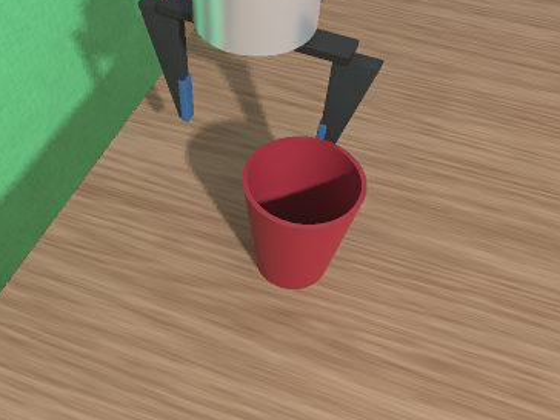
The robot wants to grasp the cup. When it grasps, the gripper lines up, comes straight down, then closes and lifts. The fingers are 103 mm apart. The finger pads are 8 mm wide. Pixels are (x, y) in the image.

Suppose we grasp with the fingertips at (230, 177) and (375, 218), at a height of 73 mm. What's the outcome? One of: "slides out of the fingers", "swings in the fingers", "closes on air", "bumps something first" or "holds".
holds
